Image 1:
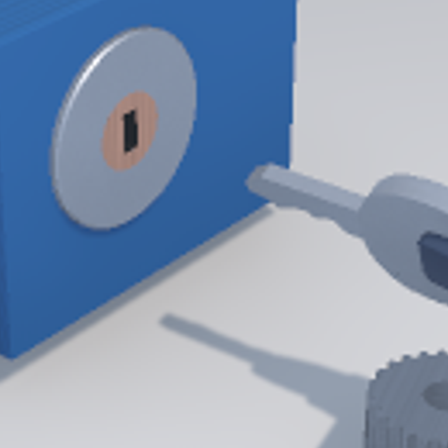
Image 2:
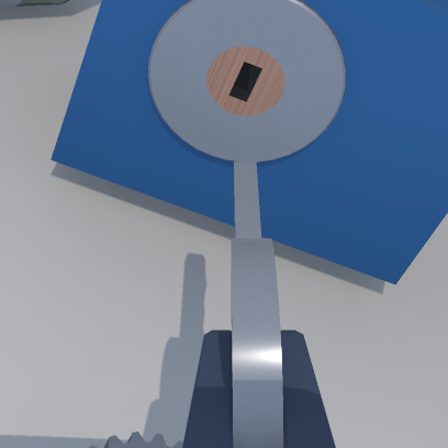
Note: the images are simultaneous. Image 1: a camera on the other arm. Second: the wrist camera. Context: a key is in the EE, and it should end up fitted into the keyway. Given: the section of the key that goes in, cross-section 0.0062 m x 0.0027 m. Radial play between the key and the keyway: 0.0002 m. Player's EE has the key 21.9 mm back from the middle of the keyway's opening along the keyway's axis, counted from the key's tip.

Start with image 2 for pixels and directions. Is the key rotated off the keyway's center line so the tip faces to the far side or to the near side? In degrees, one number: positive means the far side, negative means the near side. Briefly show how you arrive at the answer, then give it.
If it were straight, the key would be seen about 35° from end-on
It's seen about 37° from end-on
Its tail end leans 37 - 35 = 2° to the far side, so its tip points to the near side
Answer: -2

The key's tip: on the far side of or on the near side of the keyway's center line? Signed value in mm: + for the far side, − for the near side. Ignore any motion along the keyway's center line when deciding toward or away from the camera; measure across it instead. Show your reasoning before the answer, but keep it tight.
Image 2: tip at (244, 167), keyway at (245, 82)
Image 1: tip at (252, 178), keyway at (130, 131)
Let g be the gap along the axis, d the offset away from image 2's camera, and s the offset to the right in image 2
s ≈ 1.1 mm
In image 2 it looks 10.8 mm out along the axis: 0.47 g + 0.88 d - 0.01 s = 10.8
In image 1 it looks 18.3 mm out along the axis: 0.8 g + 0.47 d + 0.36 s = 18.3
Solving: g = 22.1 mm, d = 0.5 mm
Answer: 0.5

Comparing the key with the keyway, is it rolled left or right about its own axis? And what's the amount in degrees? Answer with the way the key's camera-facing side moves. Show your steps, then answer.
Across its tip, its midline runs from (233, 167) to (255, 167)
Matched to the keyway, that would run from (234, 164) to (254, 170)
So it's rolled about 22° left
Answer: 22° left

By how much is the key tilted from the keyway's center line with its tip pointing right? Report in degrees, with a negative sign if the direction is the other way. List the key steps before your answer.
Tip at (244, 167)
30 mm back along its center line: (252, 370)
If it were straight, that would be at (226, 362)
The difference has a component of 27.4 px right
At about 11.32 px/mm, that's 27.4 / 11.32 = 2.4 mm
Its tail end leans asin(2.4 / 30) = 5° that way, so its tip points left
Answer: -5
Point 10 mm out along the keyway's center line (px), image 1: (182, 153)
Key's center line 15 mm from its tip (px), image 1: (343, 210)
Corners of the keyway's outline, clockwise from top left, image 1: (122, 115), (136, 107), (137, 147), (123, 154)
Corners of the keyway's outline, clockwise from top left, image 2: (244, 61), (262, 68), (246, 102), (228, 95)
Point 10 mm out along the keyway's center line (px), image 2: (241, 114)
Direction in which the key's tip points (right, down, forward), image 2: [0.01, -0.50, 0.87]
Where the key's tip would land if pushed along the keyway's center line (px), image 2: (251, 86)
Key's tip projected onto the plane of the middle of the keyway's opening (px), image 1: (135, 129)
